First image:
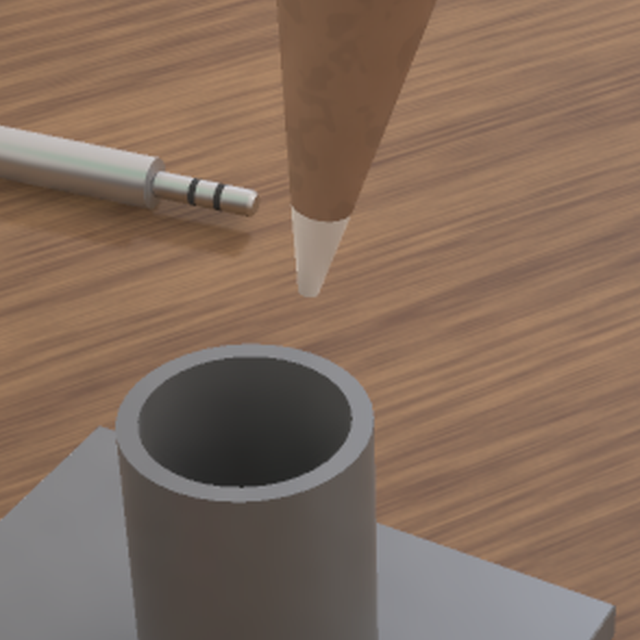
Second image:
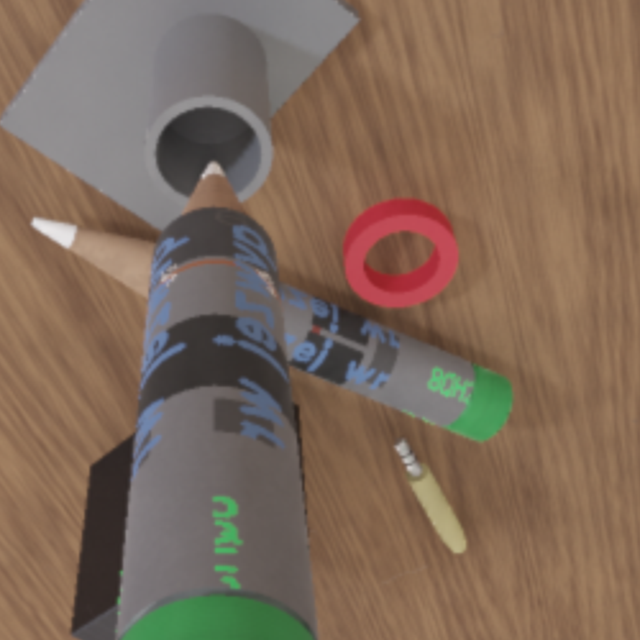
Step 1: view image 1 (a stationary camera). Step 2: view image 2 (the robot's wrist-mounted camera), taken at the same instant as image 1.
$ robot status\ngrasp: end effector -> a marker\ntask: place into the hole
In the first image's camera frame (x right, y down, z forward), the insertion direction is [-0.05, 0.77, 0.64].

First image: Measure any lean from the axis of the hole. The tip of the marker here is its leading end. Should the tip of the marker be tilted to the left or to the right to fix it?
The tip should be tilted to the right.

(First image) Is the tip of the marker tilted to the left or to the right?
The tip is tilted to the left.

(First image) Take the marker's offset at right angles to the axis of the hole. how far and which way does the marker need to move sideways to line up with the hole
6 mm left

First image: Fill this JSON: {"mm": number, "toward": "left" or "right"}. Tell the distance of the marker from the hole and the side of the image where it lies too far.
{"mm": 6, "toward": "right"}
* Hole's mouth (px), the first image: (245, 419)
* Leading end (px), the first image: (308, 291)
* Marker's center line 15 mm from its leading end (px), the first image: (331, 146)
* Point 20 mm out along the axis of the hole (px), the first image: (234, 237)
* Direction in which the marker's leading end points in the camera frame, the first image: [-0.21, 0.77, 0.60]
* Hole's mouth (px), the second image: (208, 155)
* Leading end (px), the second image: (213, 167)
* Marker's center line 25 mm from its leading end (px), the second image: (214, 230)
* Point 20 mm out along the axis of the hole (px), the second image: (207, 216)
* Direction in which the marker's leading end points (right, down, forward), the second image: [0.00, -0.57, 0.82]
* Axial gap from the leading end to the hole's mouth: 14 mm
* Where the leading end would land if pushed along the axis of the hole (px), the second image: (214, 125)
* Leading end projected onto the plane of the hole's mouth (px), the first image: (313, 419)

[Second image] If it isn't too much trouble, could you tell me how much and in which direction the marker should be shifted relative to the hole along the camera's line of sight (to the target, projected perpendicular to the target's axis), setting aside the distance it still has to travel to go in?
6 mm away from the camera
